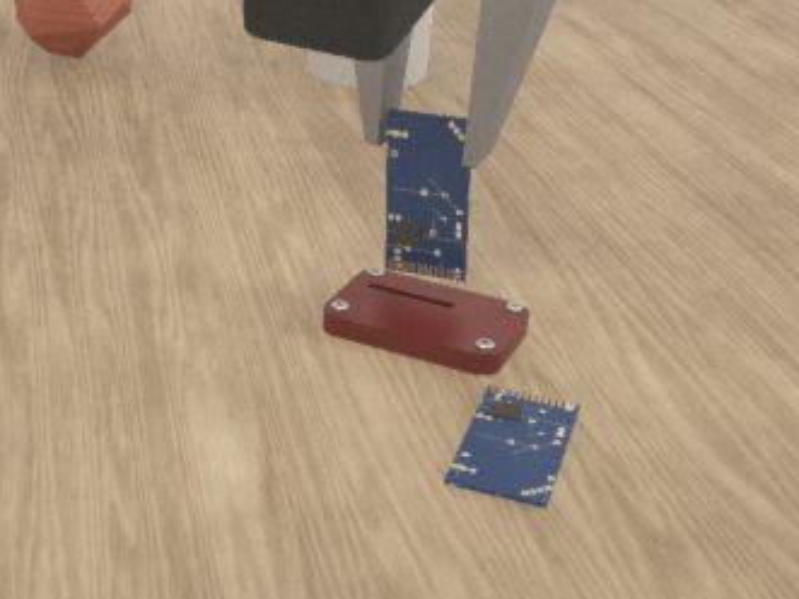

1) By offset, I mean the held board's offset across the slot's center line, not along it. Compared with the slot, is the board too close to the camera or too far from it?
Too far

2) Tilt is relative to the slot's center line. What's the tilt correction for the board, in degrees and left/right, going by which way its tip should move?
4° left

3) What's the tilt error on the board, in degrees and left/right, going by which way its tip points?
4° right

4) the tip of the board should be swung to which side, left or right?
left

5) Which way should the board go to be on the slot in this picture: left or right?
left

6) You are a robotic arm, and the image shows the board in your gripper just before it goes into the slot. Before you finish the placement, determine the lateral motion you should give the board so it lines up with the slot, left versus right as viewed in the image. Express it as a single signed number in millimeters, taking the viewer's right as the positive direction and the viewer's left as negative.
-4.0 mm
